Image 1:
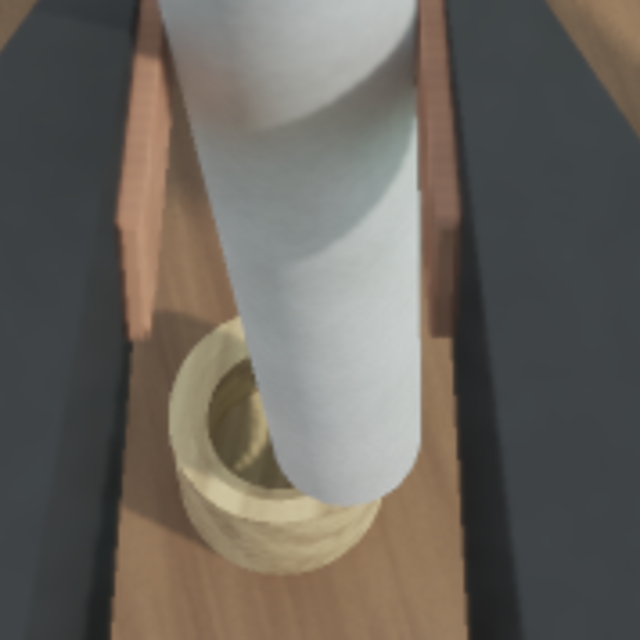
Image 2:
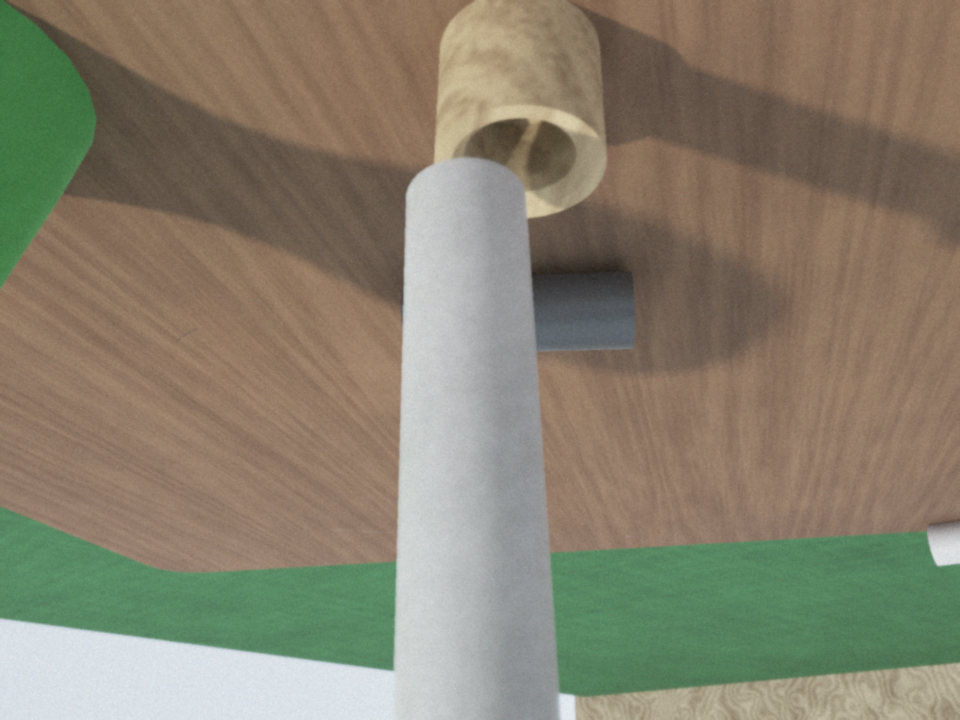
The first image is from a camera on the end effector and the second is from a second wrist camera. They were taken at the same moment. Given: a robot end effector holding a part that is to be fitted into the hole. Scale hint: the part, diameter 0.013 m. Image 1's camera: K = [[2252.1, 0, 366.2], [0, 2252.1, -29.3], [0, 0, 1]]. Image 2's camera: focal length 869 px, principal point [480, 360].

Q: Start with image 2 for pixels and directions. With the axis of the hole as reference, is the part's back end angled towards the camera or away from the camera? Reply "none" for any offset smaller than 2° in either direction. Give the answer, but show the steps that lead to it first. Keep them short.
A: If it were straight, the part would be seen about 52° from end-on
It's seen about 49° from end-on
Its back end leans 52 - 49 = 3° towards the camera, so its tip points away from the camera
So: towards

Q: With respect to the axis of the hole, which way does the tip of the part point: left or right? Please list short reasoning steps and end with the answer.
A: Tip at [466, 200]
50 mm back along its center line: [476, 680]
If it were straight, that would be at [452, 687]
The difference has a component of 24.4 px right
At about 12.33 px/mm, that's 24.4 / 12.33 = 2.0 mm
Its back end leans asin(2.0 / 50) = 2° that way, so its tip points left
So: left

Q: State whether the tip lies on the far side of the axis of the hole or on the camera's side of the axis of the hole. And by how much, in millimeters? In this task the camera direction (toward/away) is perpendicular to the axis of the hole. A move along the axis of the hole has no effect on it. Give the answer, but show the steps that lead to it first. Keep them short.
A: Image 2: tip at [466, 200], hole at [520, 166]
Image 1: tip at [346, 431], hole at [279, 413]
Let g be the gap along the axis, d the offset away from image 2's camera, and s the offset to the right in image 2
s ≈ -6.1 mm
In image 2 it looks 3.5 mm out along the axis: 0.77 g + 0.64 d + 0.02 s = 3.5
In image 1 it looks -2.0 mm out along the axis: 0.32 g + 0.95 d + 0.07 s = -2.0
Solving: g = 8.4 mm, d = -4.5 mm
So: 4.5 mm to the camera's side
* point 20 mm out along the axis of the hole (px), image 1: [274, 336]
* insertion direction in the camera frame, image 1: [-0.01, 0.49, 0.87]
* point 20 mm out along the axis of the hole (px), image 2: [521, 313]
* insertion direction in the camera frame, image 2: [0.02, -0.89, 0.46]
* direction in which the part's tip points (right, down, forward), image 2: [-0.02, -0.86, 0.51]
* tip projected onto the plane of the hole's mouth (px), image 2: [467, 140]
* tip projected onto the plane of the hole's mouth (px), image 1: [345, 460]

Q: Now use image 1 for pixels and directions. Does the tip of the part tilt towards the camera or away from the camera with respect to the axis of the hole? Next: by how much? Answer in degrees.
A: 4° away

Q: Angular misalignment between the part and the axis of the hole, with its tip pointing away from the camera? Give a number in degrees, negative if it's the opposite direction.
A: +4
